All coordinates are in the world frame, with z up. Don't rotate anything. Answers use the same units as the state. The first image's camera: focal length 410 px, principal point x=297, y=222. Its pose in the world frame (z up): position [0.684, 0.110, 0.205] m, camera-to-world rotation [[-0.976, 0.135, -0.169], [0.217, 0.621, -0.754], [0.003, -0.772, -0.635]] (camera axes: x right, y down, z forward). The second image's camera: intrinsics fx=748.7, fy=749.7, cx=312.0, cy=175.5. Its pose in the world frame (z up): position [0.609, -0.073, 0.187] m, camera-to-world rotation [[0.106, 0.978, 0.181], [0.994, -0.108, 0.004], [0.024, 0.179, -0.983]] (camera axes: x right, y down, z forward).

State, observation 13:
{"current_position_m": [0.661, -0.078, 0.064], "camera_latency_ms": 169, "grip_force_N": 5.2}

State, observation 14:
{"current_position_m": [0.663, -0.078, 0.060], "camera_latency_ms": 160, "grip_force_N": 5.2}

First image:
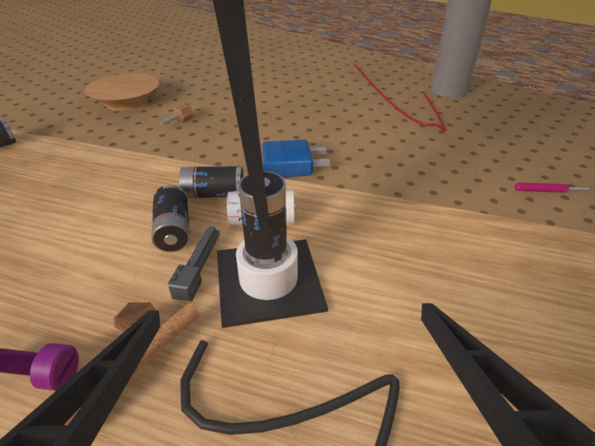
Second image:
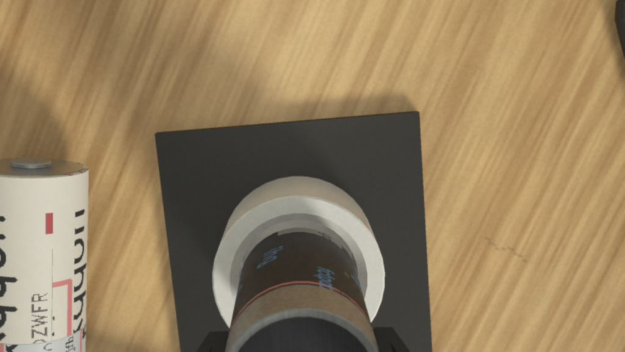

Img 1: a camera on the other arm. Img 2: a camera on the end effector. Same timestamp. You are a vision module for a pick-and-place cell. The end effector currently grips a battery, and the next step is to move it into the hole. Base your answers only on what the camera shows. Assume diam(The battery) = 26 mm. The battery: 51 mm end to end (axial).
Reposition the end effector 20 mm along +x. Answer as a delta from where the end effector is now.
[0.020, 0.000, 0.000]
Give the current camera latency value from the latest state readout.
160 ms
